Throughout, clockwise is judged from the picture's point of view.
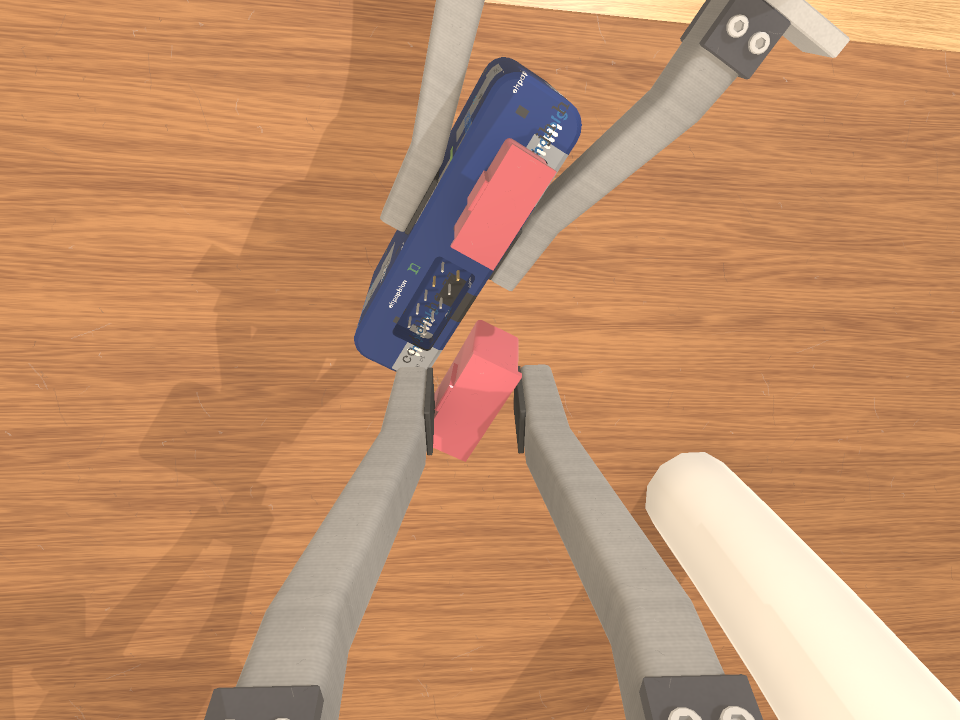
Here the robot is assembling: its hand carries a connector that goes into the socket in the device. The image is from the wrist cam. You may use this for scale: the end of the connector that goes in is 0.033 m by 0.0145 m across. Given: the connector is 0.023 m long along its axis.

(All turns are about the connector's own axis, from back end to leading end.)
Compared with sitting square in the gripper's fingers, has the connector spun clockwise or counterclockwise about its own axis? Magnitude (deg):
clockwise, 27.7°

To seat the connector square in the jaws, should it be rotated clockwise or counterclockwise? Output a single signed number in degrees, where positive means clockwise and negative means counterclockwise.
-27.7
